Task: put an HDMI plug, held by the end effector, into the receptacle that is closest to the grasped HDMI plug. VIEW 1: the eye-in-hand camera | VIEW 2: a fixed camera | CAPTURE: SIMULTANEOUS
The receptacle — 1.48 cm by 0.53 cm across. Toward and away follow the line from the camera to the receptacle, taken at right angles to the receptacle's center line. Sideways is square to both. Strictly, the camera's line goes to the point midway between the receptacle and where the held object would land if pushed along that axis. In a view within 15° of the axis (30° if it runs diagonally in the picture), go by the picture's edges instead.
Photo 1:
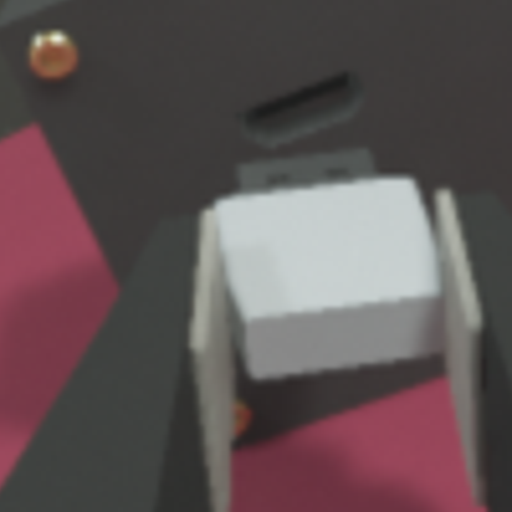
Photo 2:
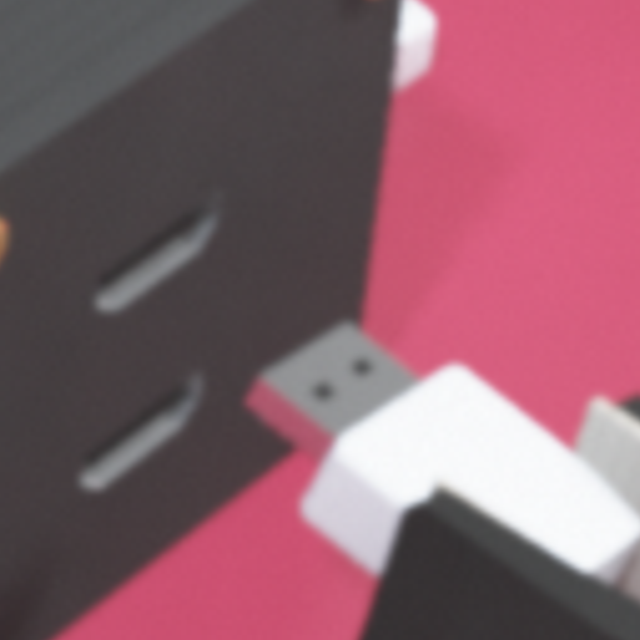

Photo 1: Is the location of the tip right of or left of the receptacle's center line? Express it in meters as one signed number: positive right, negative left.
-0.0003

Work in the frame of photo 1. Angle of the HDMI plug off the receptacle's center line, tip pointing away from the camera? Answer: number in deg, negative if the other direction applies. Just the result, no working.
-9

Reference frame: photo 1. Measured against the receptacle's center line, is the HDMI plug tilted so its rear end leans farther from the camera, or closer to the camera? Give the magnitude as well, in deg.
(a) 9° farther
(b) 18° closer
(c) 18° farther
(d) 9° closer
a

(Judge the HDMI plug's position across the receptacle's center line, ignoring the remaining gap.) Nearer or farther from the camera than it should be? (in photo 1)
farther

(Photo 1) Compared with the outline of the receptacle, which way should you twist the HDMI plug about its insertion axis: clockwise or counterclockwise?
Twist it counterclockwise.

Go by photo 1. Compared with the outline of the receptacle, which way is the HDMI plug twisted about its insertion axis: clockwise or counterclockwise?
It's twisted clockwise.

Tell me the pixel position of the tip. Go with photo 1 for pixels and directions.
(303, 173)

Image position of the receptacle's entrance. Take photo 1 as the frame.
(303, 111)

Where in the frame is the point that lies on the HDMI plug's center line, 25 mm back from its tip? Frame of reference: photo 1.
(339, 309)

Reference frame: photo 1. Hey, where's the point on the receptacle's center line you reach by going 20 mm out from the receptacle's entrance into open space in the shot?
(307, 178)

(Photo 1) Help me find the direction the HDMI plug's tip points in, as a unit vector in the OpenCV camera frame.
[-0.16, -0.51, 0.85]

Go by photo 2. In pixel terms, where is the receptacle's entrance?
(159, 256)

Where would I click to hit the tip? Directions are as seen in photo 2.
(290, 367)

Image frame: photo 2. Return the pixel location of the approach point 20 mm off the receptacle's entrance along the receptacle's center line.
(345, 384)

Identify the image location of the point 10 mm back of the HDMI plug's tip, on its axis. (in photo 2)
(386, 444)

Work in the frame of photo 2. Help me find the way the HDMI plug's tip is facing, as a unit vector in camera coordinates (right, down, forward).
[-0.73, -0.56, 0.40]

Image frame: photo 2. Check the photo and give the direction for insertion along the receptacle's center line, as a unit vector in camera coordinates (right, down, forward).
[-0.71, -0.45, 0.54]

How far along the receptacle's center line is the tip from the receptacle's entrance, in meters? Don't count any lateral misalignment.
0.0151 m

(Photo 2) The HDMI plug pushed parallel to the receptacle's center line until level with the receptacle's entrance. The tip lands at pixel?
(152, 271)

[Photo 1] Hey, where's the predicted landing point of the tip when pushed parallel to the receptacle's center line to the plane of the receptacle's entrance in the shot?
(301, 123)
